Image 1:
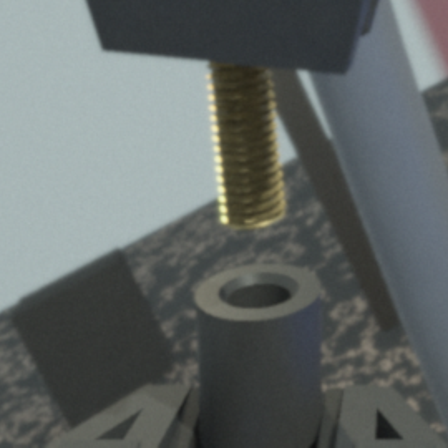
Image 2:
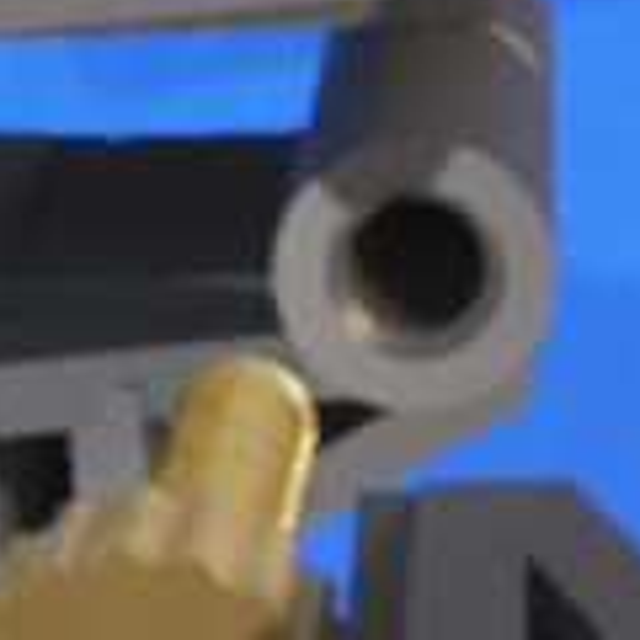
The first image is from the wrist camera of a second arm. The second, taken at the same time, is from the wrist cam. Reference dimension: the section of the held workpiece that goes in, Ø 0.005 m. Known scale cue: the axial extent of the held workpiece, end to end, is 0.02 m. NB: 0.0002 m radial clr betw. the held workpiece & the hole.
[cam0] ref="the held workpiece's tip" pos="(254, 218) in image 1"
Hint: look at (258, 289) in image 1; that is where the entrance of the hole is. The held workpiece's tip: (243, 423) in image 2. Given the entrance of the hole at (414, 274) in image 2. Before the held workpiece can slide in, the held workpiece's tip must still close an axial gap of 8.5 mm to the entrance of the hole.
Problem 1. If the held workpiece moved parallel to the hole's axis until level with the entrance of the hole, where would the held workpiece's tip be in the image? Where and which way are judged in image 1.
(256, 321)
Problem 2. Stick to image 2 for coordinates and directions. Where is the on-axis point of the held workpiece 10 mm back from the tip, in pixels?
(196, 574)
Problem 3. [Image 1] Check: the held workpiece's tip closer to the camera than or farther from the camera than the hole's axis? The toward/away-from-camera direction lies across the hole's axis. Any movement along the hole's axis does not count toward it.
Closer
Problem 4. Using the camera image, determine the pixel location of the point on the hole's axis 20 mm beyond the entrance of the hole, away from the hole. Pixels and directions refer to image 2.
(378, 589)
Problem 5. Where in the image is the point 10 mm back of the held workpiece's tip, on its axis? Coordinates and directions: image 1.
(242, 94)
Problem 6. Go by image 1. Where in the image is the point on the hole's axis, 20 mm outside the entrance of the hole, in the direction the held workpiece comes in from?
(253, 62)
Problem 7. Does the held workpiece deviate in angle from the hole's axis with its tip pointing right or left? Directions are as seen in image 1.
Right
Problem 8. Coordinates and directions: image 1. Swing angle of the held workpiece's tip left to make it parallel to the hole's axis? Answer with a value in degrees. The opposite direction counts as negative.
4
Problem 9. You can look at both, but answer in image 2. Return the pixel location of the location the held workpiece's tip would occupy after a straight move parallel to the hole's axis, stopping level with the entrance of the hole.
(270, 303)
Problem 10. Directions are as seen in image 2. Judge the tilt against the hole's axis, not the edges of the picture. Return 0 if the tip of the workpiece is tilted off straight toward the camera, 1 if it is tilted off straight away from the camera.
1
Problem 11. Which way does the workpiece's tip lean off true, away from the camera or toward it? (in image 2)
Away
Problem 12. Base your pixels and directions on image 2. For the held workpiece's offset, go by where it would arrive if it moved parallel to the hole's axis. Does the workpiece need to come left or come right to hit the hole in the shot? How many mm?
Right, 5.2 mm
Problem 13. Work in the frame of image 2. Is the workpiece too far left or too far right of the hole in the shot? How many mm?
Left, 5.2 mm
